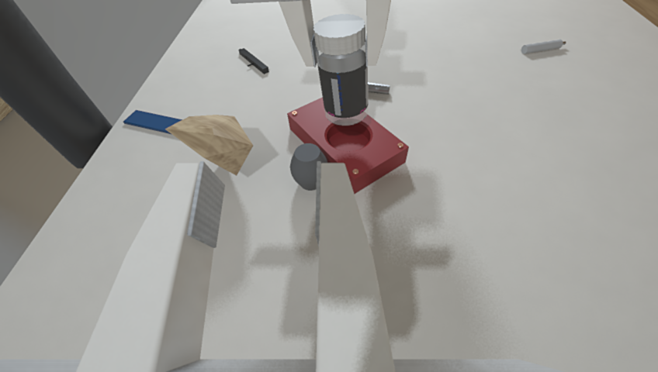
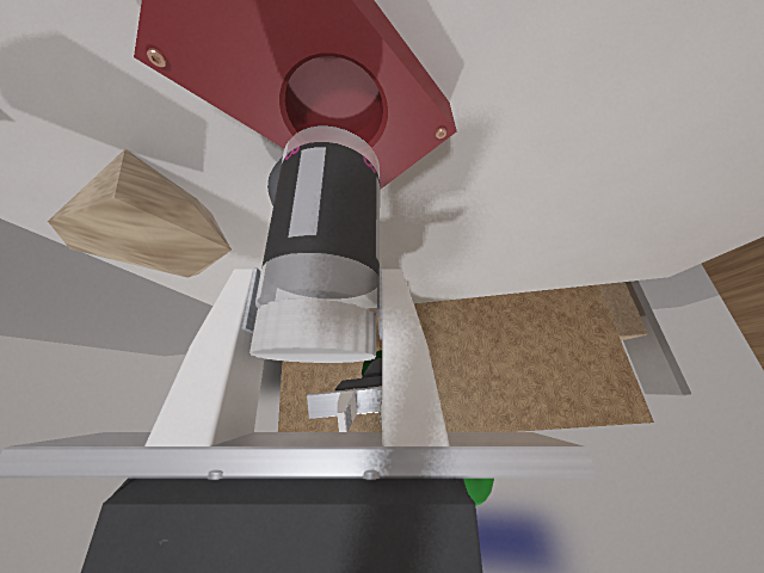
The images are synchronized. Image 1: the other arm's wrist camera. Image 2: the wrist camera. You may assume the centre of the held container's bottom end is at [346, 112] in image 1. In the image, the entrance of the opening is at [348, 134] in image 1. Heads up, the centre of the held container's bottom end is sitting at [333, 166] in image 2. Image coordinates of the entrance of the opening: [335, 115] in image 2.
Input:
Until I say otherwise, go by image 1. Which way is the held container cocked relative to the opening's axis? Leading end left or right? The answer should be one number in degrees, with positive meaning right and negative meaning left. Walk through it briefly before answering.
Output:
Leading end at [346, 112]
50 mm back along its center line: [341, 58]
If it were straight, that would be at [347, 58]
The difference has a component of 5.0 px left
At about 1.36 px/mm, that's 5.0 / 1.36 = 3.7 mm
Its tail end leans asin(3.7 / 50) = 4° that way, so its leading end points right
So: 4
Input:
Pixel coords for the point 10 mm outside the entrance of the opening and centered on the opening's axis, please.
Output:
[348, 125]
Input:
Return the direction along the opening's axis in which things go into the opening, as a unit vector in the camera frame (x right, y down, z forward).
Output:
[0.02, 0.63, 0.78]
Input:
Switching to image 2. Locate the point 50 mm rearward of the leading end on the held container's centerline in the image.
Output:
[322, 282]
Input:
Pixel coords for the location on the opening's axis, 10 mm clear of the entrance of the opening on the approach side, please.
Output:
[335, 132]
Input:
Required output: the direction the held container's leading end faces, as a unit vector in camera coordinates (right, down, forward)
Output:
[0.00, -0.93, 0.37]
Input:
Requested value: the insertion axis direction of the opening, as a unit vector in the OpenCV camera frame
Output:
[-0.08, -0.93, 0.37]
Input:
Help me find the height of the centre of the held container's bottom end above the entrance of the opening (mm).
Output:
26.1 mm
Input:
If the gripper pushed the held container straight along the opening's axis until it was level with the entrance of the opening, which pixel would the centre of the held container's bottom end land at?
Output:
[332, 120]
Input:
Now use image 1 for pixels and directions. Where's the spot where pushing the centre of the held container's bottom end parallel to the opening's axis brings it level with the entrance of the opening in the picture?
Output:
[346, 135]
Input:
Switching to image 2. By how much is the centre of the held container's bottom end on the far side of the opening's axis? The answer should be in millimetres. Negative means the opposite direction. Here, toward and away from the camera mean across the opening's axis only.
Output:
2.3
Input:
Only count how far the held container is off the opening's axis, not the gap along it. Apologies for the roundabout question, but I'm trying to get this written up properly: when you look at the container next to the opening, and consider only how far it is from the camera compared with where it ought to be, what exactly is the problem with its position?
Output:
It's too far from the camera
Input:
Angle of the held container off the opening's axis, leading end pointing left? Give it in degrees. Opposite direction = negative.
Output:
-4
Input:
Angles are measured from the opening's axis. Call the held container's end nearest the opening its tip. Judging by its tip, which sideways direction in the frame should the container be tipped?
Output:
Left
